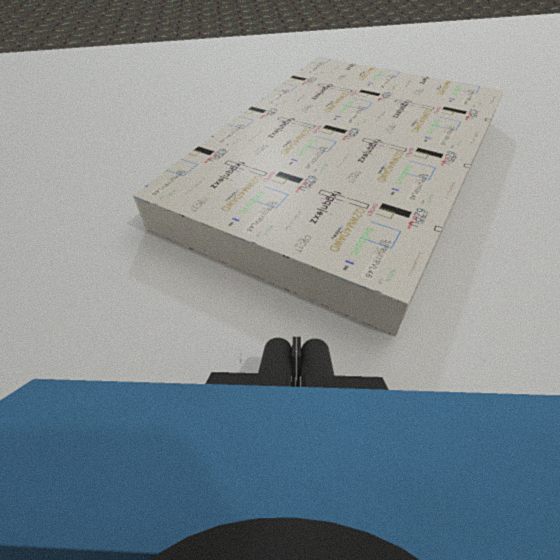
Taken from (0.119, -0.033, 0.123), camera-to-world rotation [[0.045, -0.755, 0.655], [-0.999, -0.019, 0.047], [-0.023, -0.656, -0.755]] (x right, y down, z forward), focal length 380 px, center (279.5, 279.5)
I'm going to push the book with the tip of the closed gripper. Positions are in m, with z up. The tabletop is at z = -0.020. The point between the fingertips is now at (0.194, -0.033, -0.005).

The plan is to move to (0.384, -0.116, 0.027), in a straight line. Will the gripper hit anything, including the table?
Yes
